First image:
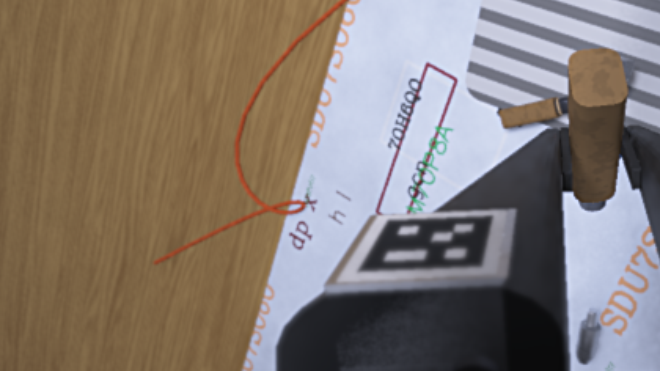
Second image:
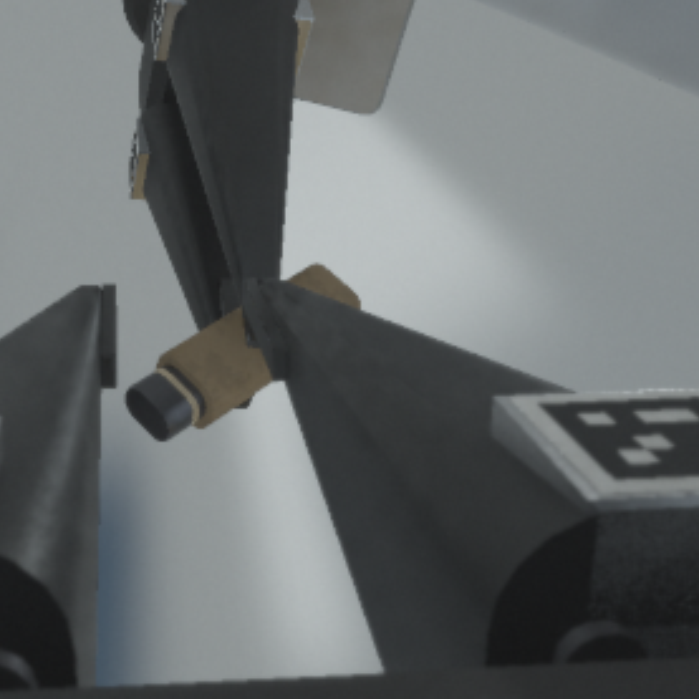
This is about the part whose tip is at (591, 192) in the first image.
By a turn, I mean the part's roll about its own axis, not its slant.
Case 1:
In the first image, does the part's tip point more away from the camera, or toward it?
away
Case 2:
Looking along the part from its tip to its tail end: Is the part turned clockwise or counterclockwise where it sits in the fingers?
clockwise
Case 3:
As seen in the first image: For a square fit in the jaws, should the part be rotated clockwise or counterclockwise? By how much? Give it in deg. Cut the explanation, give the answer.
clockwise, 5°
